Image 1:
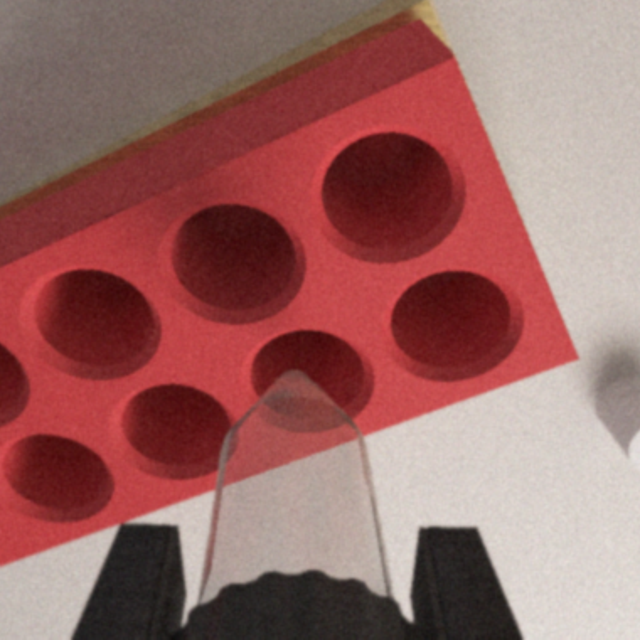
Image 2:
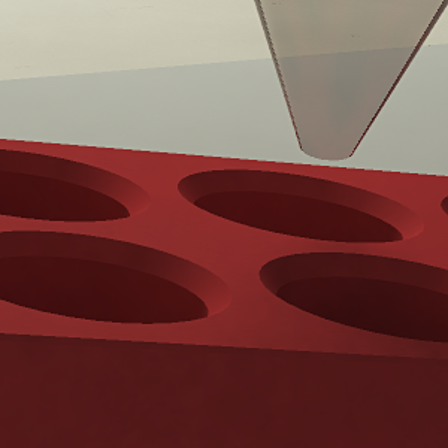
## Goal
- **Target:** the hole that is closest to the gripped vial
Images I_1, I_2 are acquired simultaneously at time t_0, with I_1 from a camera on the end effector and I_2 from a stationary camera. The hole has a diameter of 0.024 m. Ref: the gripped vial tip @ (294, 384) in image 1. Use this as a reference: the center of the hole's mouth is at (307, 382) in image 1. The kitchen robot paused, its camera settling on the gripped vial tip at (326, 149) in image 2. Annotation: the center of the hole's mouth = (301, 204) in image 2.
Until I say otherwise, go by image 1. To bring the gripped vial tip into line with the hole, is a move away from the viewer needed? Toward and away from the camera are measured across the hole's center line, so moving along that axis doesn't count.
yes

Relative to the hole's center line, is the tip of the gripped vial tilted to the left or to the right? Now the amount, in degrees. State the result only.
1° left

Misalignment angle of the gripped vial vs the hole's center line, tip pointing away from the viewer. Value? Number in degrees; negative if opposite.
11

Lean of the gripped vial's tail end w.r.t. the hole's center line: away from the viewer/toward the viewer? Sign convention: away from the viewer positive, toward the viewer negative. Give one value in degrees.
-11
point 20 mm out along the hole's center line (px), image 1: (308, 468)
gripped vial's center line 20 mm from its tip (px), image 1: (294, 460)
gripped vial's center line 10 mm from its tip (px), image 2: (338, 61)
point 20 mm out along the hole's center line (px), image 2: (331, 28)
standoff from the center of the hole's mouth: 8.5 mm
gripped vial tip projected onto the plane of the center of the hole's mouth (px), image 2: (313, 225)
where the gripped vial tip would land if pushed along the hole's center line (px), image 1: (294, 352)
